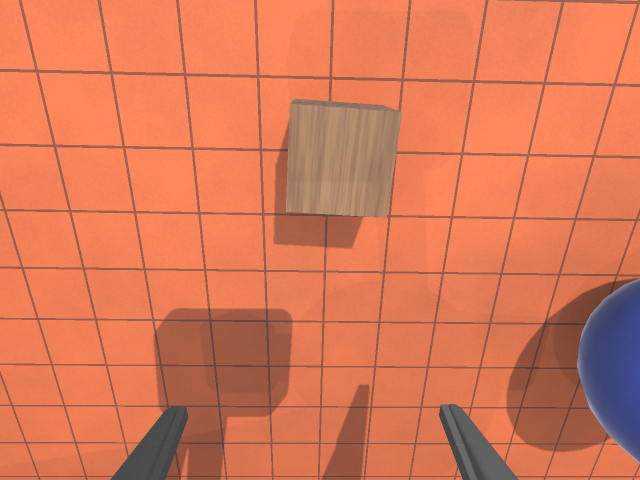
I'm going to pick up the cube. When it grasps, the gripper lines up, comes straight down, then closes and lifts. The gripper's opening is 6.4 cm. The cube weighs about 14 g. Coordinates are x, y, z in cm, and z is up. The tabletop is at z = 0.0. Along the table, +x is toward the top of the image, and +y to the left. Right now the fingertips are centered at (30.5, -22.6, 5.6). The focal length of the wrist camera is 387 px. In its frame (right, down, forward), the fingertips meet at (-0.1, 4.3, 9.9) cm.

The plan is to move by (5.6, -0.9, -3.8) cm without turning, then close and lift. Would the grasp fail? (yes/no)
no
